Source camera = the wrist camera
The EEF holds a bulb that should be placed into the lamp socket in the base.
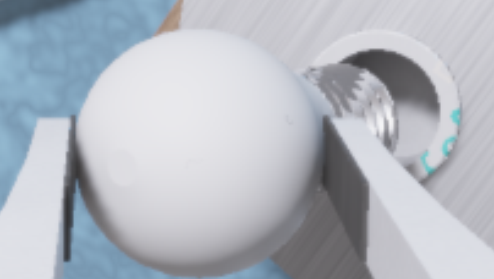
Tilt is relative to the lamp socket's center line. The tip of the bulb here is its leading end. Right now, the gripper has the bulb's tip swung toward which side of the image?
Right

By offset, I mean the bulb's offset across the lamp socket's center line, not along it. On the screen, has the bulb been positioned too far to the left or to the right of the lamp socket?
It has been positioned too far to the left.

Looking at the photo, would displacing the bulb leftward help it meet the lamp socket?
No

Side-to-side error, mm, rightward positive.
-2 mm
